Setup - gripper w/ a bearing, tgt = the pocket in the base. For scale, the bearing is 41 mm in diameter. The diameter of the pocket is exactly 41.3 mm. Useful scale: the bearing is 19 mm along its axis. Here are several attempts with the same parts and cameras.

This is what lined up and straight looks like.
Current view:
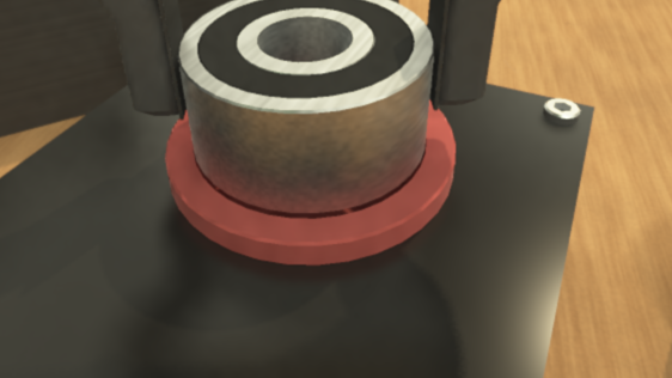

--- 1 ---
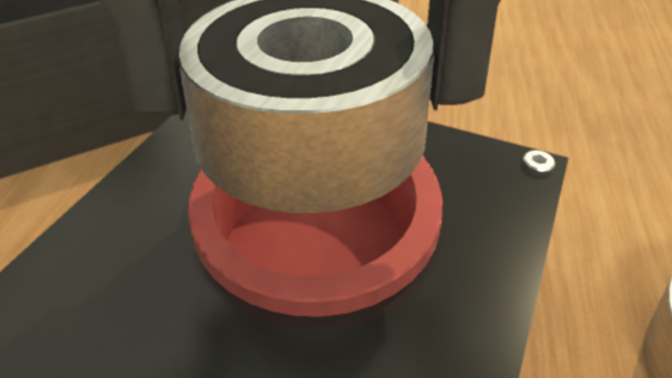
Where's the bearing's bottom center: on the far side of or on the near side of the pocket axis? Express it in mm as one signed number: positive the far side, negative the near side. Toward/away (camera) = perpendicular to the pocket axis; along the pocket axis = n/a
-4.5
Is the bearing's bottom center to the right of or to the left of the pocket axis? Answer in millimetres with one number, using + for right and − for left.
-0.2
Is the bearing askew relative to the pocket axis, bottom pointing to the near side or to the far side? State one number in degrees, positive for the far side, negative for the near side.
-2
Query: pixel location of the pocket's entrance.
(313, 190)
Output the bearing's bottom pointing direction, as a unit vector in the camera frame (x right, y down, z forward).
[0.05, 0.85, 0.53]

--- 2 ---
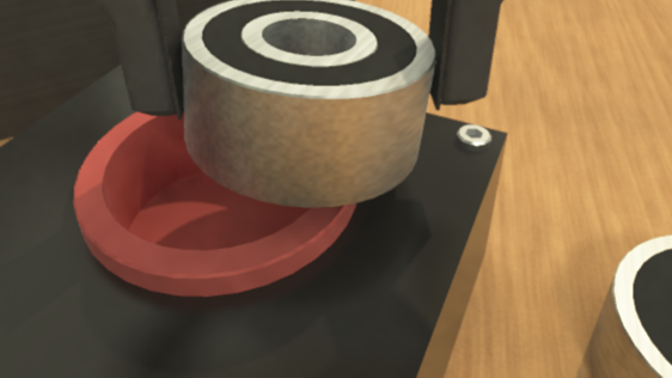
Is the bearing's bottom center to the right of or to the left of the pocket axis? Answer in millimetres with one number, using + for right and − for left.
+15.4
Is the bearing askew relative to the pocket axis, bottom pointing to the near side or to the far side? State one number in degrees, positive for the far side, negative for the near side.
-4
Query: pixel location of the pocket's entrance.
(218, 161)
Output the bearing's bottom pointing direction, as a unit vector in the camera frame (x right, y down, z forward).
[-0.06, 0.89, 0.45]

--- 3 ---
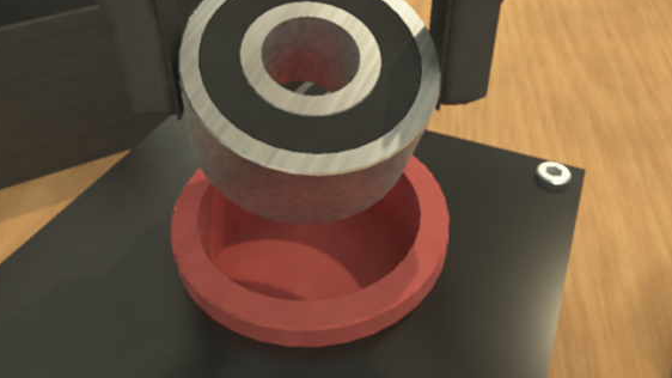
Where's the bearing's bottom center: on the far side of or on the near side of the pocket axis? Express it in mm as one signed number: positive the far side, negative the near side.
+6.7
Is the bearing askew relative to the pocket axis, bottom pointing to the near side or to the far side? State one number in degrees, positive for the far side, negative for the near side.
+23
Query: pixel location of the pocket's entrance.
(307, 206)
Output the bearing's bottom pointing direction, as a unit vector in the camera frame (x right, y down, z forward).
[-0.06, 0.57, 0.82]

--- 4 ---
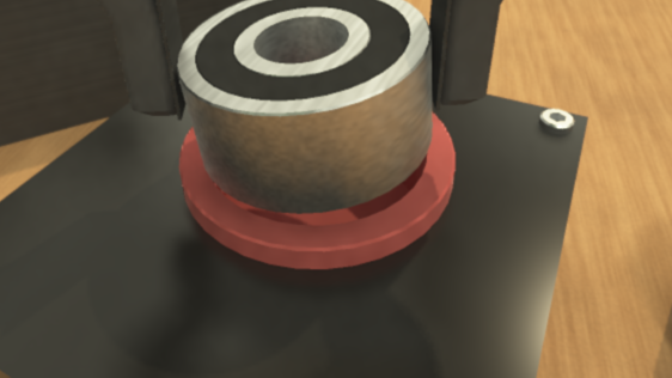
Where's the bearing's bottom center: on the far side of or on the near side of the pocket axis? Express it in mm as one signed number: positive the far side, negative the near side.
-3.1
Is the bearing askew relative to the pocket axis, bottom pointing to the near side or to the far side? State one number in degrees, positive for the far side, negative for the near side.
0
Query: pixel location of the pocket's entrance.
(315, 143)
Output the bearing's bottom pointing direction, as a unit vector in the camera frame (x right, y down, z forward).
[0.14, 0.84, 0.53]

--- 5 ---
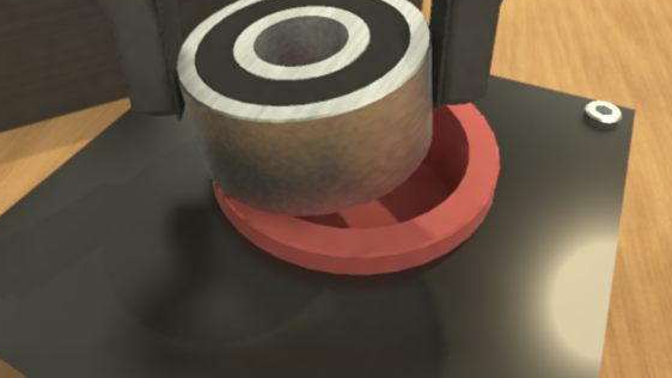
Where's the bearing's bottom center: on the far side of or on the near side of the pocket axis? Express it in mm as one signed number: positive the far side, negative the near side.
+0.3
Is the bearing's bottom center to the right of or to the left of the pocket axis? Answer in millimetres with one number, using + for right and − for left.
-6.4
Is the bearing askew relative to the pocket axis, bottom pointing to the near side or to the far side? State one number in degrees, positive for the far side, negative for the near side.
-1
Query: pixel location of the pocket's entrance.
(350, 137)
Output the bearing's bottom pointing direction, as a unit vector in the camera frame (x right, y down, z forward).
[0.15, 0.81, 0.56]

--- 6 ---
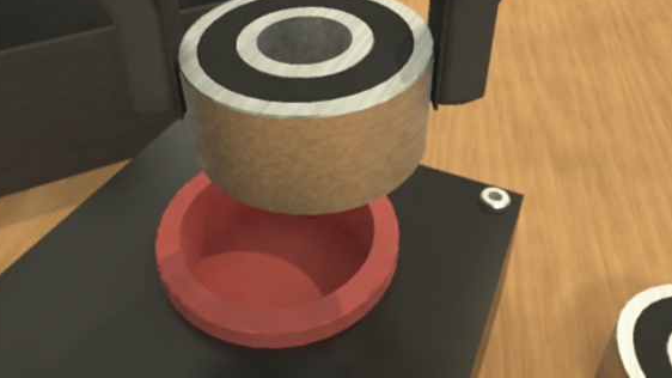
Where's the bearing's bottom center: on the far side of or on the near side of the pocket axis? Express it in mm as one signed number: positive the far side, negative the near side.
-5.0
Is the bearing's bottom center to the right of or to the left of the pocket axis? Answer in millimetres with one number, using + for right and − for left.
+7.5
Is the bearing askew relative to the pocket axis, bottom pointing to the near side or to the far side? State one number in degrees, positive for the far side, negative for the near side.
+2
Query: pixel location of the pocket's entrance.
(276, 224)
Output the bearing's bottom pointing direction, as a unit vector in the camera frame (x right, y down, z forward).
[0.06, 0.83, 0.56]

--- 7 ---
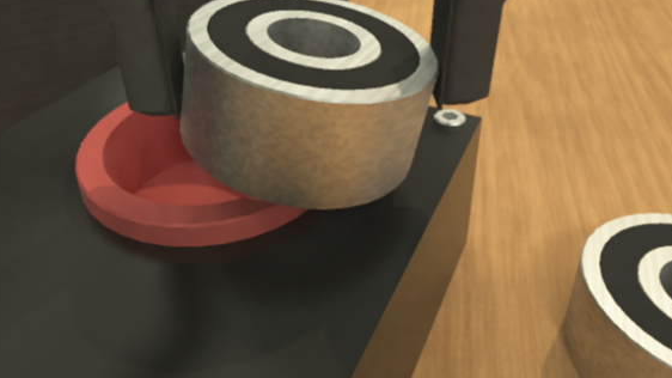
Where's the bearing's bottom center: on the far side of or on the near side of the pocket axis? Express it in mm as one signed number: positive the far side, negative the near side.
-10.4
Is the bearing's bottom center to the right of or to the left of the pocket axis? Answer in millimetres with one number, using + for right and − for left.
+16.2
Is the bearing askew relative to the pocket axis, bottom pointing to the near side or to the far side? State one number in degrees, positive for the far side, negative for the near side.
+1
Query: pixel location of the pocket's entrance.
(210, 136)
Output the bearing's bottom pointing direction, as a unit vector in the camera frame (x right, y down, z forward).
[-0.14, 0.88, 0.46]
